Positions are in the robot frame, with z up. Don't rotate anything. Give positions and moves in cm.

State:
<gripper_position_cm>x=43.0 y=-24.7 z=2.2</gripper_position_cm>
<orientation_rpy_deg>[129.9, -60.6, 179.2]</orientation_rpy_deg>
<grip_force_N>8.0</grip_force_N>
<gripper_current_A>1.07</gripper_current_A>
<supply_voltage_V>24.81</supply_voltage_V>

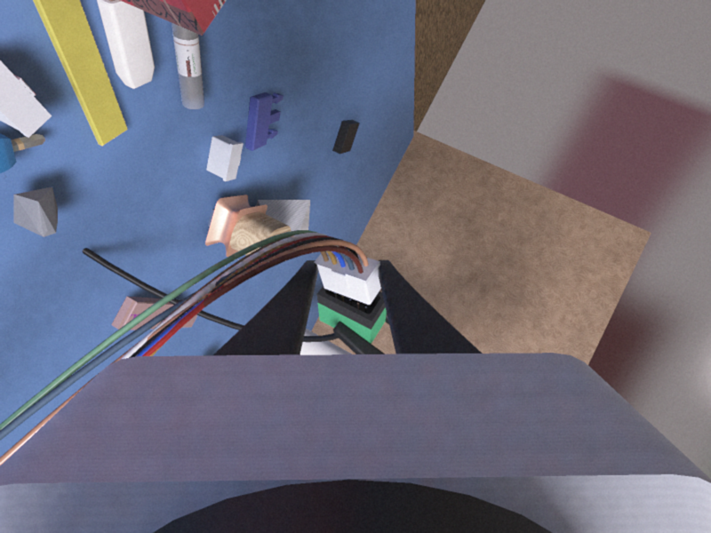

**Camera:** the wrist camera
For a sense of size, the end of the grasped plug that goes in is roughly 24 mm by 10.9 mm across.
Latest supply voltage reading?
24.81 V
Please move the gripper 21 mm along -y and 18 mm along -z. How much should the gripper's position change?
x=0.0 y=-2.1 z=-1.8
